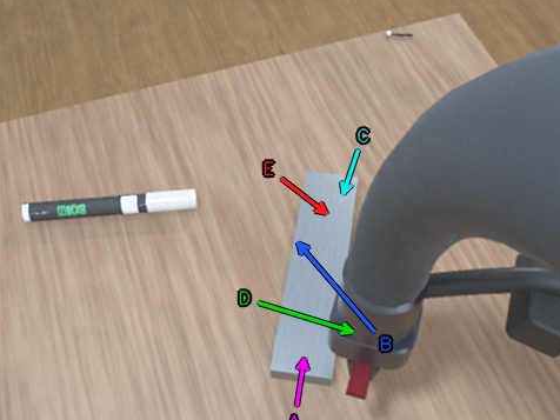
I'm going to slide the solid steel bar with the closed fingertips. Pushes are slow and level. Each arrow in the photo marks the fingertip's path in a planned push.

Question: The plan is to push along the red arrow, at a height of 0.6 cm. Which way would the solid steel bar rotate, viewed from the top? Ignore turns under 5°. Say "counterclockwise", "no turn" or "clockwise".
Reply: clockwise
